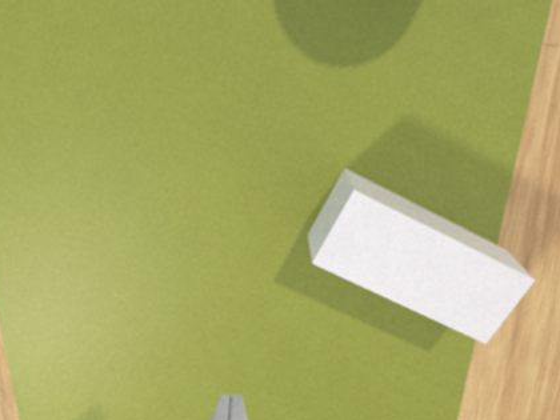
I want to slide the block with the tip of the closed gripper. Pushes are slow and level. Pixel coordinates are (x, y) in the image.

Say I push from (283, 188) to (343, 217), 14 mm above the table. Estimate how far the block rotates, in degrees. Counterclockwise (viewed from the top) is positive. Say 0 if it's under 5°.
0
